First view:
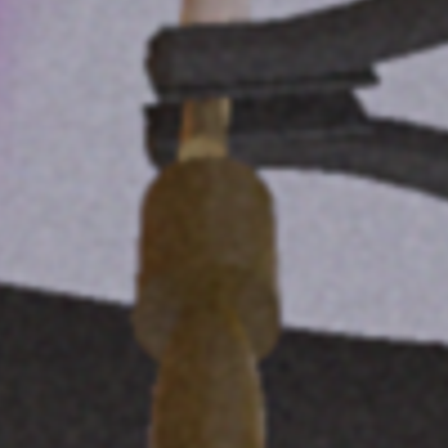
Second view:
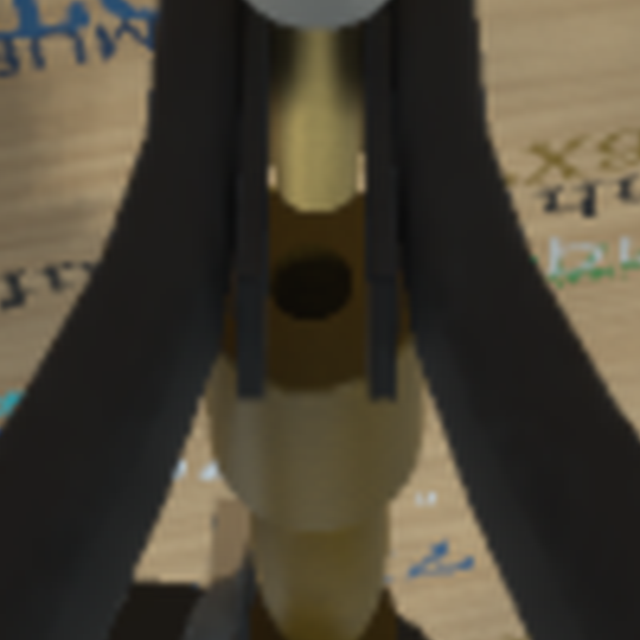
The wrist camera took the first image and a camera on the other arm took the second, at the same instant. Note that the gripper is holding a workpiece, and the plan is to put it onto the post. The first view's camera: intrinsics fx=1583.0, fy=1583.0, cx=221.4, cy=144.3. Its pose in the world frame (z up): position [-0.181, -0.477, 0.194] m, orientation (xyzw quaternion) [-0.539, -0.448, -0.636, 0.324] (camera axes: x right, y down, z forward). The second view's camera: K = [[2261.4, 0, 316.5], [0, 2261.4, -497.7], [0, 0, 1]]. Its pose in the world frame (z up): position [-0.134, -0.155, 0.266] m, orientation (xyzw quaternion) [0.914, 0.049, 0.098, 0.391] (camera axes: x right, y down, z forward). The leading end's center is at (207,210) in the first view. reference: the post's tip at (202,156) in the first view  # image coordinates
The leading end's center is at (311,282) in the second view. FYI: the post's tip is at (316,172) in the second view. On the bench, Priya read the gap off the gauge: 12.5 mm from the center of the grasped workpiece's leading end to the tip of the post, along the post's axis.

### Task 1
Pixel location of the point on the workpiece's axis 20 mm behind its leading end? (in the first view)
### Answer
(207,318)
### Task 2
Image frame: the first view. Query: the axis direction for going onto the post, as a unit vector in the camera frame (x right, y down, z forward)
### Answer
[0.04, -0.54, 0.84]
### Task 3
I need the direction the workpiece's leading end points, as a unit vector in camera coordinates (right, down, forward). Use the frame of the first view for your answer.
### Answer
[-0.01, -0.56, 0.83]
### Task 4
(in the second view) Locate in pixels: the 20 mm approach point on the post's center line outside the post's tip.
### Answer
(316,316)
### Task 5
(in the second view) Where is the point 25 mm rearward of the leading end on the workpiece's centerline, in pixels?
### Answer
(317,454)
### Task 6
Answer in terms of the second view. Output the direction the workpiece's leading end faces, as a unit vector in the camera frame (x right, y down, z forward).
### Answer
[-0.02, -0.76, -0.65]
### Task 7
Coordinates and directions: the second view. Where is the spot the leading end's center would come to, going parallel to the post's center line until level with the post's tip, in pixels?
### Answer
(310,189)
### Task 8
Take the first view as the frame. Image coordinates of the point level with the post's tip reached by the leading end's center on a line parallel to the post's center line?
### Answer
(212,154)
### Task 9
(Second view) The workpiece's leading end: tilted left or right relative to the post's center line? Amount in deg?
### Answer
1° left
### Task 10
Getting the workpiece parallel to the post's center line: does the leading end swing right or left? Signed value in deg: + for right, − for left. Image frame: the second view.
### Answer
1
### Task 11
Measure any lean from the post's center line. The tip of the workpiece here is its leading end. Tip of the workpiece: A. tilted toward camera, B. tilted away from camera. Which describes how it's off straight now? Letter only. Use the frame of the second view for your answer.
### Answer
B
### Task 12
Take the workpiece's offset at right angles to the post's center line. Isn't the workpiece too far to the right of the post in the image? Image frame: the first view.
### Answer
Yes
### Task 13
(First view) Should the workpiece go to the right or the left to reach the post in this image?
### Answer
The left
